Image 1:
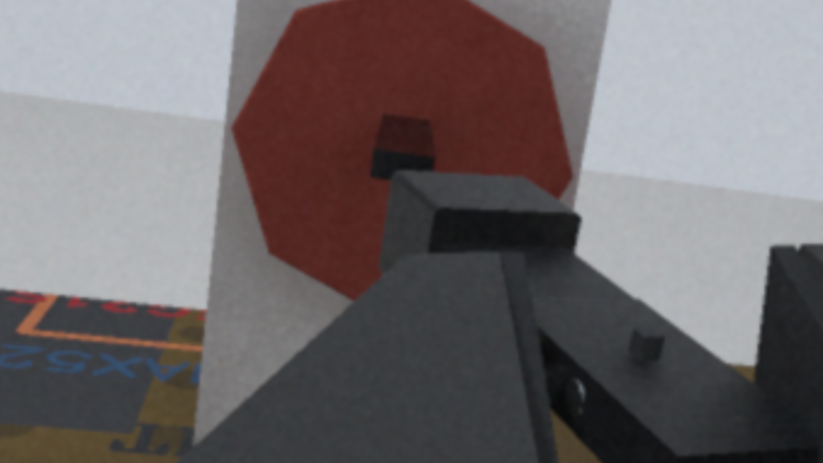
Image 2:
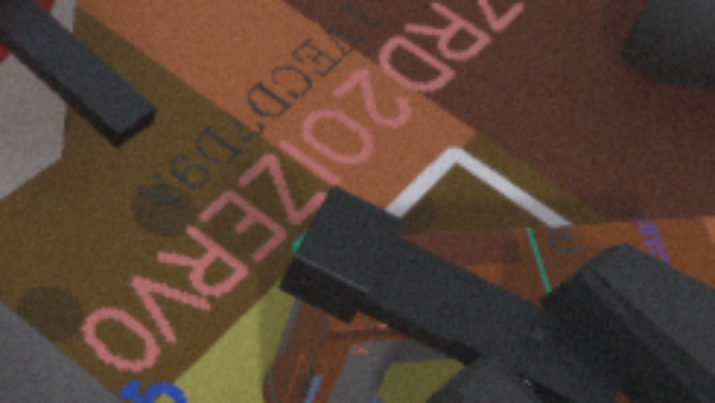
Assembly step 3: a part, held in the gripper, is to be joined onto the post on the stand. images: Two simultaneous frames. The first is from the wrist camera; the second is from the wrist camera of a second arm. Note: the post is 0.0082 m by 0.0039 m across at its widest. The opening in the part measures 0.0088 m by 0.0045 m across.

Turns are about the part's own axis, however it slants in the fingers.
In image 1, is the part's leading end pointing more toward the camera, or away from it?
Away
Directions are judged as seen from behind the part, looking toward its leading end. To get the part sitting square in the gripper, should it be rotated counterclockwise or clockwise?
Counterclockwise
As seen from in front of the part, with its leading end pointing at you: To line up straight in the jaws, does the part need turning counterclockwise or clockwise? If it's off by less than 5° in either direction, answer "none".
Clockwise
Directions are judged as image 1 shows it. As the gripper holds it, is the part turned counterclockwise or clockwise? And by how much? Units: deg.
Clockwise, 11°
